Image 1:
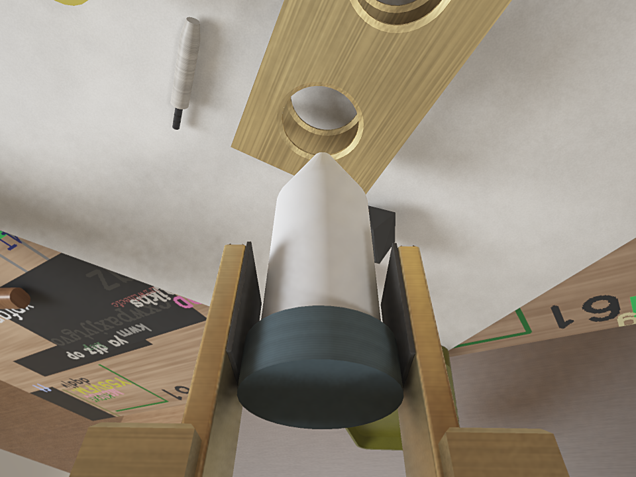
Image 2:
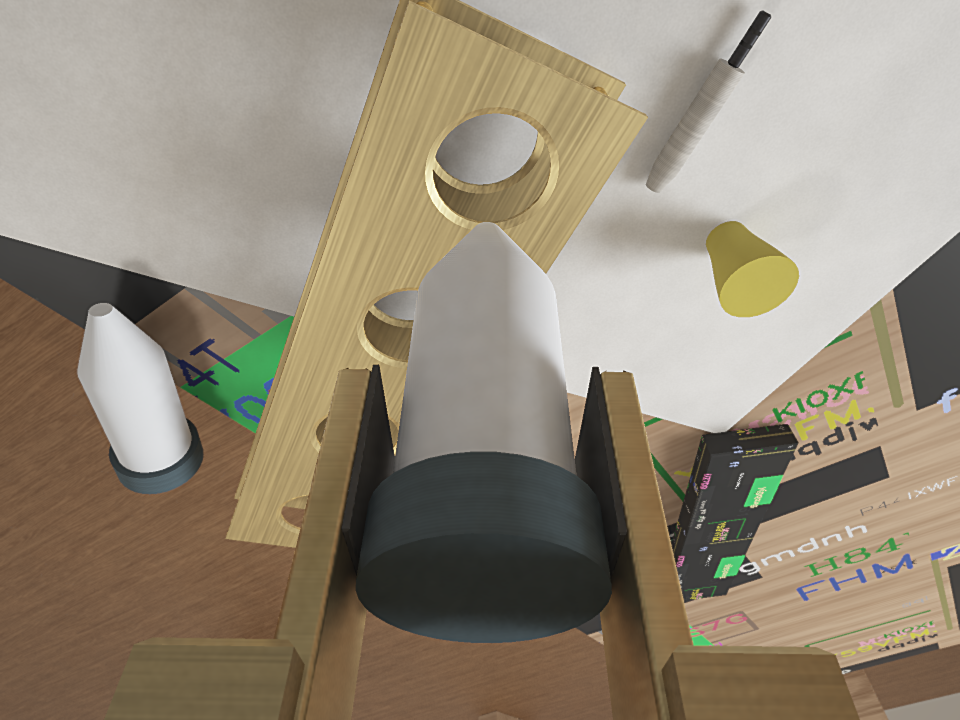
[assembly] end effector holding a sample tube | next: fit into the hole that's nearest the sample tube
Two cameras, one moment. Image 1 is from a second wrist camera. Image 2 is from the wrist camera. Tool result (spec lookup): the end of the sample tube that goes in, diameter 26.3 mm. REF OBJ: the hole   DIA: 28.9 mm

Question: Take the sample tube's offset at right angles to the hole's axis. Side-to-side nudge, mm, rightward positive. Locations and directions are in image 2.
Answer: 3.9 mm

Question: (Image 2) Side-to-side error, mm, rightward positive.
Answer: -3.9 mm

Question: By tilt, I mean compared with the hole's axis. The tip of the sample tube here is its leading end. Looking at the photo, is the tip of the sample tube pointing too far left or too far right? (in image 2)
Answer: It's pointing too far right.

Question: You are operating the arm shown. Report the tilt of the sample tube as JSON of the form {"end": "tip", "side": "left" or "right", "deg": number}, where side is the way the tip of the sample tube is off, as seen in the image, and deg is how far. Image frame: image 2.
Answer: {"end": "tip", "side": "right", "deg": 6}
